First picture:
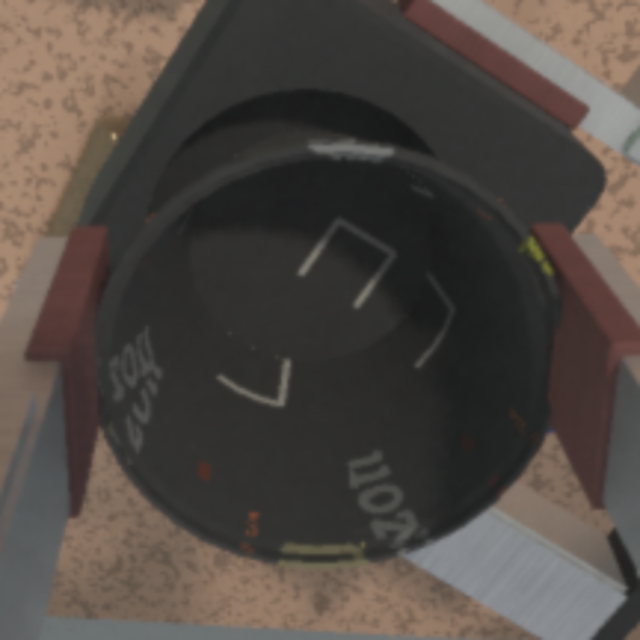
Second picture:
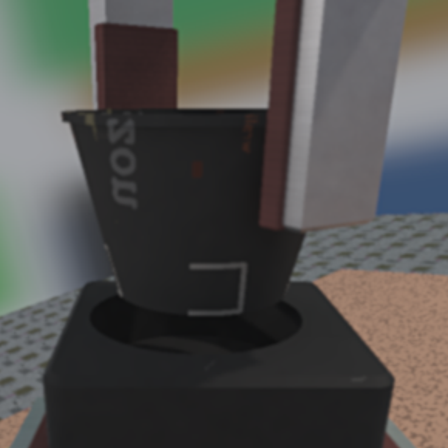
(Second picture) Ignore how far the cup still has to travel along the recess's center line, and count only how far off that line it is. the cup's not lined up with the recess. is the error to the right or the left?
to the right
